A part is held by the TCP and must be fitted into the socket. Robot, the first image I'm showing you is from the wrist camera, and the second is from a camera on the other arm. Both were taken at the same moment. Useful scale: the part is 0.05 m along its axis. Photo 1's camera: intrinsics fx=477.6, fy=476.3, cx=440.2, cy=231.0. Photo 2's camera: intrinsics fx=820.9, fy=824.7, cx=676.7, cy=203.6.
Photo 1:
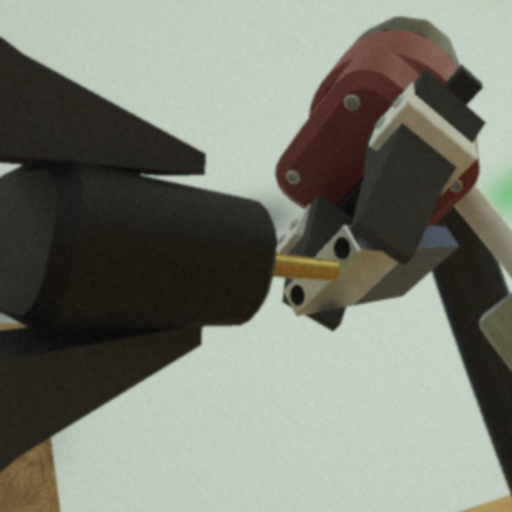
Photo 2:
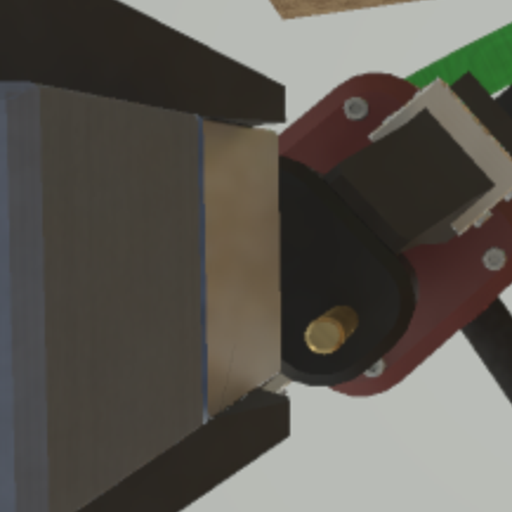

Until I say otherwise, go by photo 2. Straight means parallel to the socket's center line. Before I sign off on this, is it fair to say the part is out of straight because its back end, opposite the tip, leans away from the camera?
Yes

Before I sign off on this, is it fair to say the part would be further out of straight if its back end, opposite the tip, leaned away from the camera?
Yes

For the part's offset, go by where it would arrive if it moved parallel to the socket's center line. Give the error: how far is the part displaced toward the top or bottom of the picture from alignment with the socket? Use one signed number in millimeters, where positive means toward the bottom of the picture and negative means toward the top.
+3.5 mm

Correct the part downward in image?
No
